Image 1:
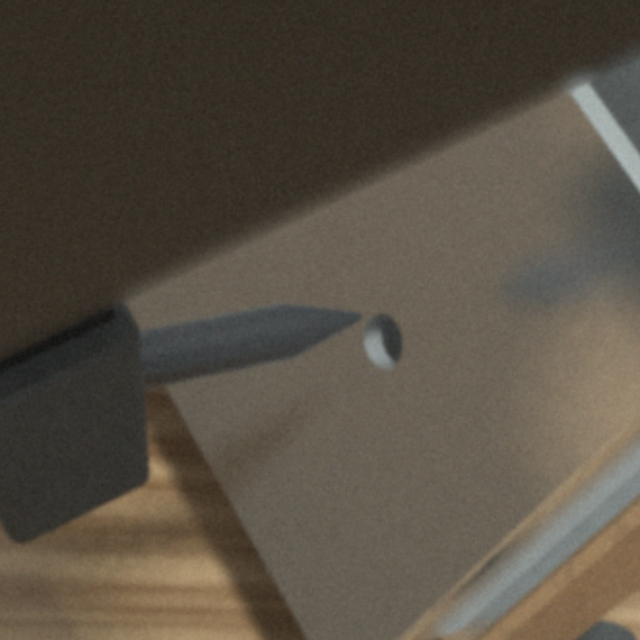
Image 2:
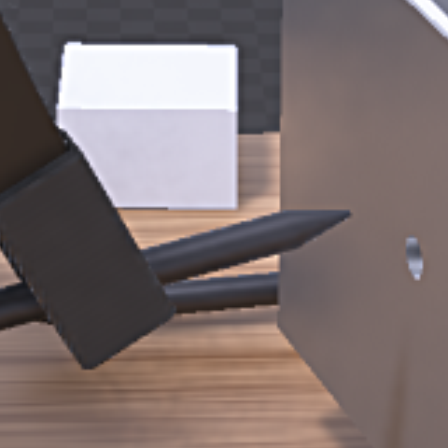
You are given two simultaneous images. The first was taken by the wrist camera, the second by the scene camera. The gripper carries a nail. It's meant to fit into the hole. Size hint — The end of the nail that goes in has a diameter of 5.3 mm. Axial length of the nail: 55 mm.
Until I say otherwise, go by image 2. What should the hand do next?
Swing the nail's back end 7 degrees up in the image and 10 degrees closer to the camera, pivoting on its tip. Shift the nail 7 mm down in the image and 5 mm farther from the camera. Then guide it straight in.
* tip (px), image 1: (360, 316)
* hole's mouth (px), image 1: (383, 341)
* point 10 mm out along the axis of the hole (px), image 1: (310, 355)
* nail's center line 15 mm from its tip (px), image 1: (220, 344)
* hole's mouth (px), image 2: (414, 256)
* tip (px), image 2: (350, 213)
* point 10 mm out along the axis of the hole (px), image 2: (343, 267)
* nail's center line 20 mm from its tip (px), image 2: (202, 254)
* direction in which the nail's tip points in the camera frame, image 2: [0.94, -0.26, 0.22]
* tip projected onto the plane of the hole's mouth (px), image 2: (420, 203)
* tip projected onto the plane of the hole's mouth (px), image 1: (433, 302)

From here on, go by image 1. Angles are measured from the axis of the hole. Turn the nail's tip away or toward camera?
away

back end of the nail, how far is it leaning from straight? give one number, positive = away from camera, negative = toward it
+12°

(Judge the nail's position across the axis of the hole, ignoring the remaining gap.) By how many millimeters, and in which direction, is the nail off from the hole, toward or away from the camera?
8 mm toward the camera
